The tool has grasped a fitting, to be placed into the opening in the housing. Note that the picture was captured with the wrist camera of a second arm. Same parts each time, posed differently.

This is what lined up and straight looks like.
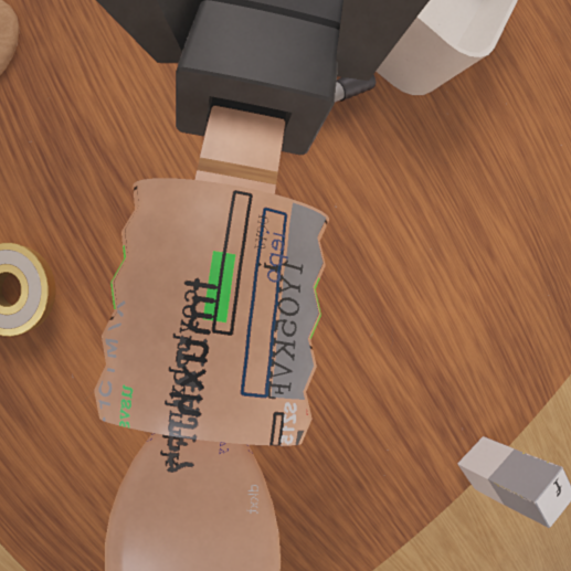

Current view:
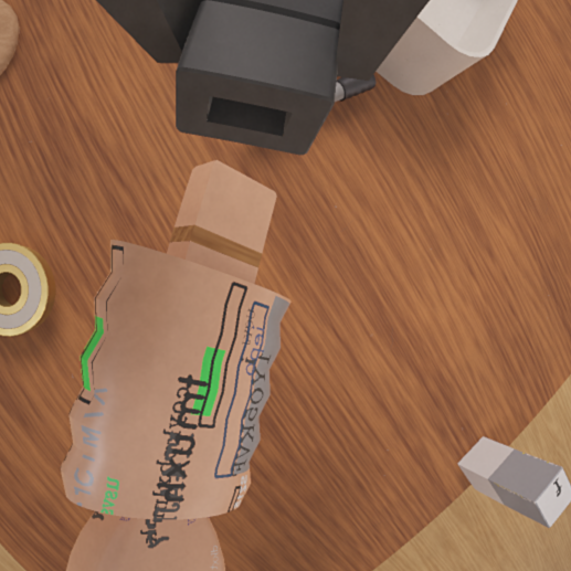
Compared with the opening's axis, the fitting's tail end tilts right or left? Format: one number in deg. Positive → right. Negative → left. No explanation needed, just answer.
-6.1
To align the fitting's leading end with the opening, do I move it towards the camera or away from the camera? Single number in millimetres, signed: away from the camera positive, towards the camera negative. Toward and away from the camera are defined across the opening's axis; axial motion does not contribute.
1.9

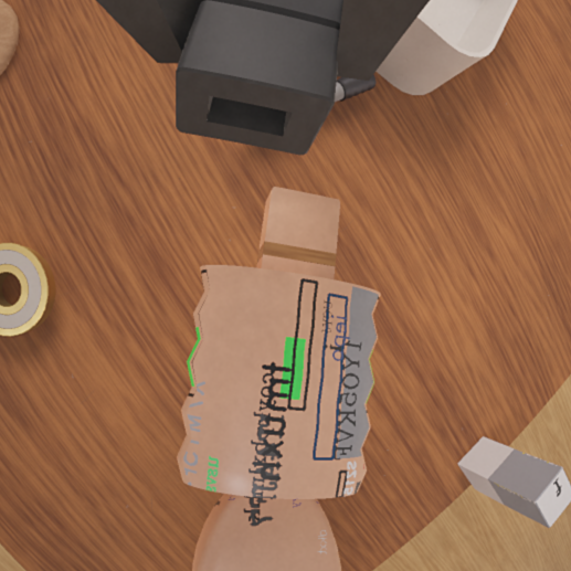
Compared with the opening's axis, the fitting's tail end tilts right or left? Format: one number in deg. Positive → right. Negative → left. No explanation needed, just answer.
-0.2
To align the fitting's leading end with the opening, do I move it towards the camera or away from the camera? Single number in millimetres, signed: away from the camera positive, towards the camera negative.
-7.6

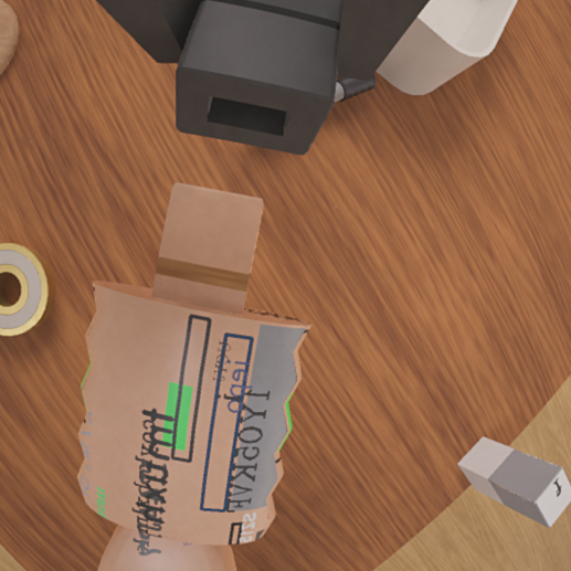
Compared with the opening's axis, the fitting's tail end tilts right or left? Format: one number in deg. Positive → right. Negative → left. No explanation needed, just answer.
-1.7
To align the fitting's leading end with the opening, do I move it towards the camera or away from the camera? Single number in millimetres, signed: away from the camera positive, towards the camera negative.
7.0

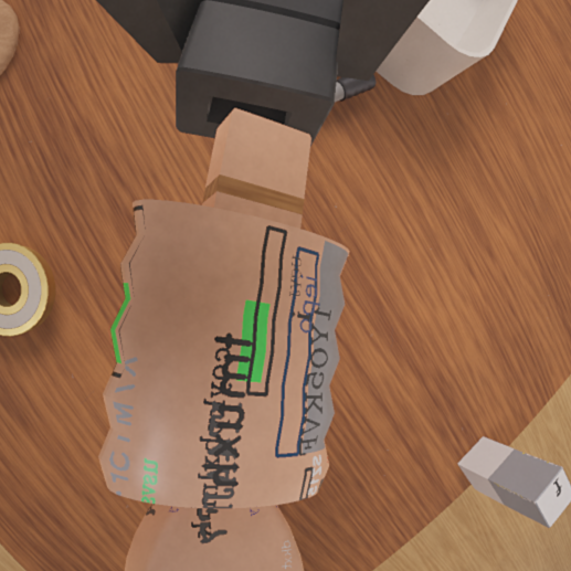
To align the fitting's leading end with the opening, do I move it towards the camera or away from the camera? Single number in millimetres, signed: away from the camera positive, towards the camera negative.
8.5

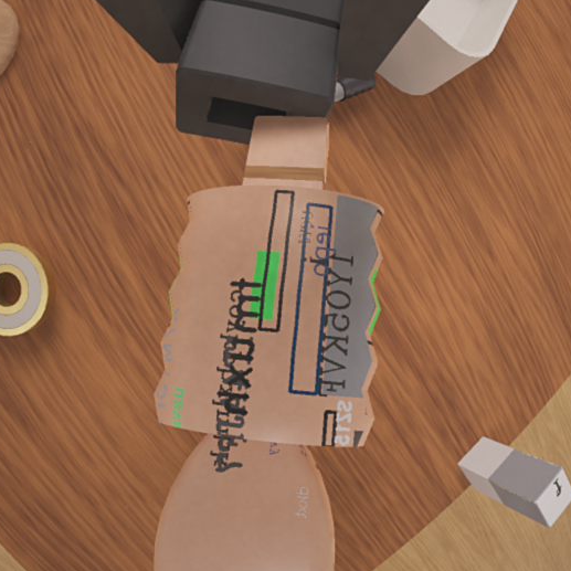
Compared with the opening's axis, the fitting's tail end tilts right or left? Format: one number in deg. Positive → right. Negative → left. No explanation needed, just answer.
-0.1
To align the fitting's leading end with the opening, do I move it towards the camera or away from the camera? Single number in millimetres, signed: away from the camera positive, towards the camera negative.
-0.3
